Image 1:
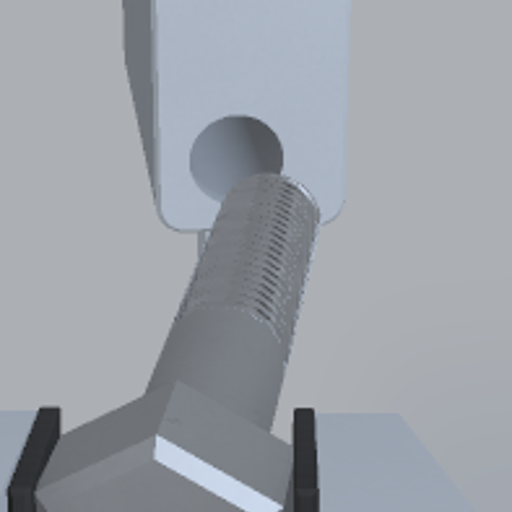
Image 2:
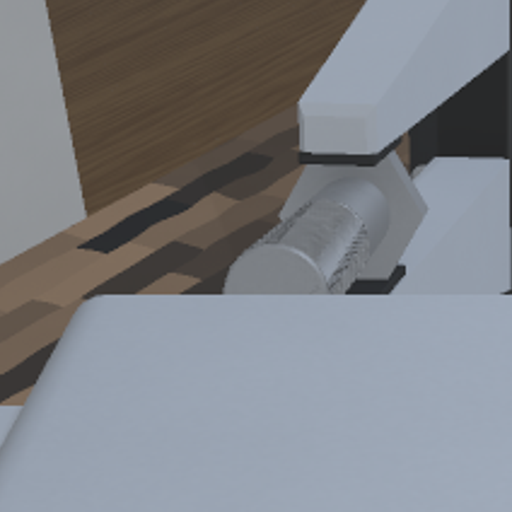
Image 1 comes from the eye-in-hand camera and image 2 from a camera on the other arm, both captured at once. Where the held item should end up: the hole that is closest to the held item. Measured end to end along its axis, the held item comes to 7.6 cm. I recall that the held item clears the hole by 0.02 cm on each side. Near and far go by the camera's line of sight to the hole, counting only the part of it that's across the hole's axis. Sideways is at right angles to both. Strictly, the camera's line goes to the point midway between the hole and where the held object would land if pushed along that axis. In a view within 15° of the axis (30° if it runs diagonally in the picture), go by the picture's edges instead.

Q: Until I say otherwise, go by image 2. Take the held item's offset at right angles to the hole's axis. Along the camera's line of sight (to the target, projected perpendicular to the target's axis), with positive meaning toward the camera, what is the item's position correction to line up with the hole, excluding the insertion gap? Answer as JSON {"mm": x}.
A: {"mm": -2}

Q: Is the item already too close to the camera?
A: Yes

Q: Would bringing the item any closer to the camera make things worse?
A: Yes

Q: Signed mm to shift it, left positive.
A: 3 mm

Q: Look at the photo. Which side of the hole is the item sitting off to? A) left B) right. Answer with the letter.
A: B

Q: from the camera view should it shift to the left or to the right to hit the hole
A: to the left

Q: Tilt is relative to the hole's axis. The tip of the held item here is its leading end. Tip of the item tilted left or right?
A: Left

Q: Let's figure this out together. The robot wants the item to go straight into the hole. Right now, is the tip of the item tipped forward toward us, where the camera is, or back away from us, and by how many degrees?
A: Forward toward us, 13 degrees.
